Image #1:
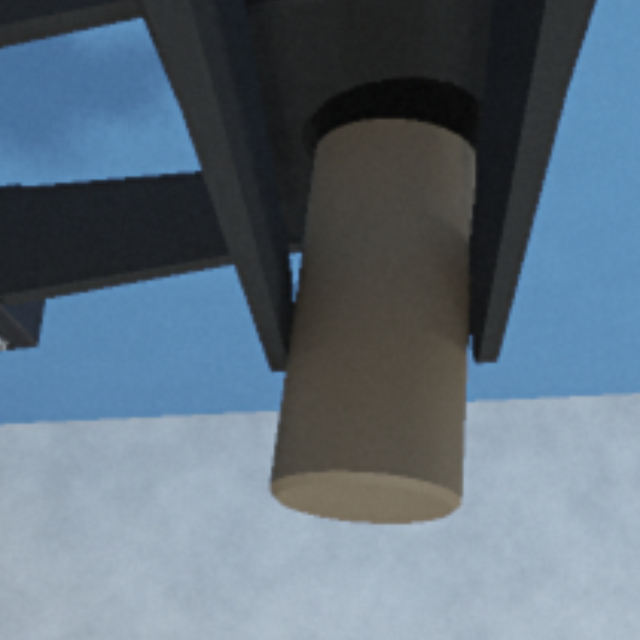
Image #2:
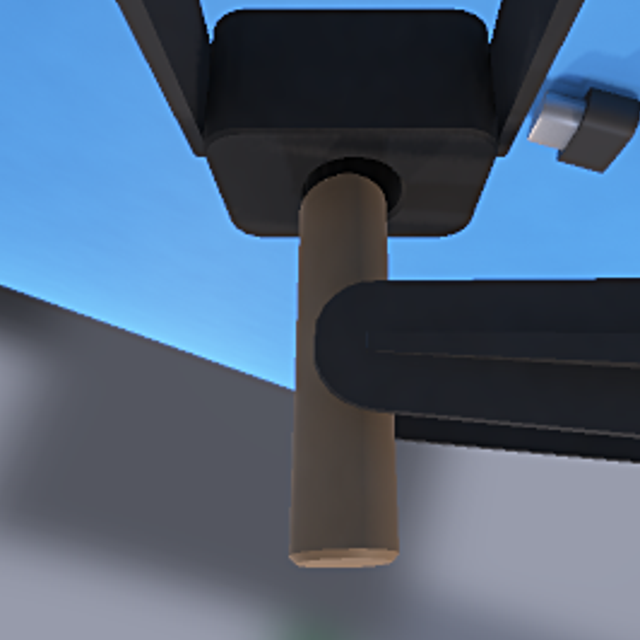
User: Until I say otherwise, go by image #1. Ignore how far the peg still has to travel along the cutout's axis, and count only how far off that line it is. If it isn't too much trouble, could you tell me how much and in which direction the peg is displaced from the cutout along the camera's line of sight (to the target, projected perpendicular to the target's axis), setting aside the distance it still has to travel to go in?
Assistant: 2.4 mm away from the camera
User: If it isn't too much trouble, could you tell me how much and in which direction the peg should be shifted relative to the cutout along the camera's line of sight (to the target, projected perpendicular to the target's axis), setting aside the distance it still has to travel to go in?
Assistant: 2.4 mm toward the camera
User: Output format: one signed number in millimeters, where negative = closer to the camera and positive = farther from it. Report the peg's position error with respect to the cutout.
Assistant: 2.4
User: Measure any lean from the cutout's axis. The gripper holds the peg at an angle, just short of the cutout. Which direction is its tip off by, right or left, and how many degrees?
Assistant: Right, 6 degrees
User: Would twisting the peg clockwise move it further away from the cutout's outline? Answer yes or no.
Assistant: Yes
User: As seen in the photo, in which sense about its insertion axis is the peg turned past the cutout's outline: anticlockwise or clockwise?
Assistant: clockwise
